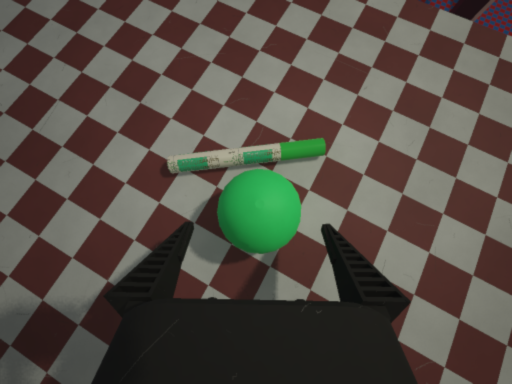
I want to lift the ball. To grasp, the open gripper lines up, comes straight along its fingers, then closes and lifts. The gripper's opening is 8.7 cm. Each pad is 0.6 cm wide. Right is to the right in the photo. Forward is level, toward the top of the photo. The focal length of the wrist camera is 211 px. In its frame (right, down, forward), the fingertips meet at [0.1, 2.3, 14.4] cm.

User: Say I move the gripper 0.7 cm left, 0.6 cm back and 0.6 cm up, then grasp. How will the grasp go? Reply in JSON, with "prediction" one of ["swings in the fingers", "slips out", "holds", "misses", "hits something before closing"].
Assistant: {"prediction": "slips out"}
